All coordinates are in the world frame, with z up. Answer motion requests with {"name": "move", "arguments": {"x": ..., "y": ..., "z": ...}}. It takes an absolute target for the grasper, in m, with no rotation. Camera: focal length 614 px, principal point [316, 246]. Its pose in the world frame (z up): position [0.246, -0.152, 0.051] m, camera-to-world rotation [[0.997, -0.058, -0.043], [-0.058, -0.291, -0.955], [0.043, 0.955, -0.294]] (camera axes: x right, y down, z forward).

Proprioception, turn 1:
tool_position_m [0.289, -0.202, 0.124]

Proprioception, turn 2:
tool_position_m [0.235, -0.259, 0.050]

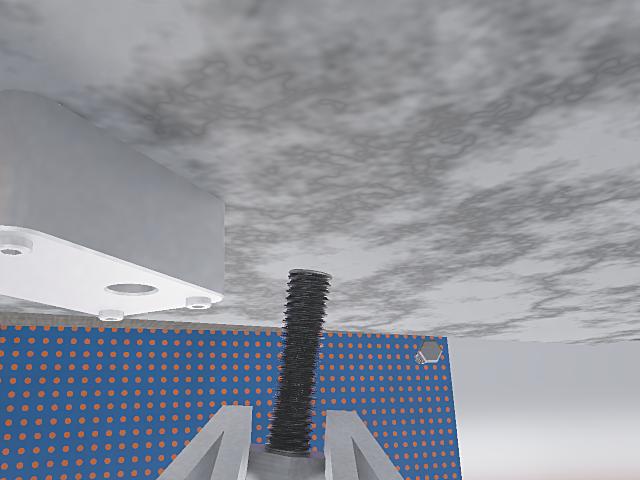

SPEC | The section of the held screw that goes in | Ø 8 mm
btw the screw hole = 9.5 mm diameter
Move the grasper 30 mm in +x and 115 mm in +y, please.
{"name": "move", "arguments": {"x": 0.265, "y": -0.144, "z": 0.050}}
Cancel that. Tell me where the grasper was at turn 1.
[0.289, -0.202, 0.124]
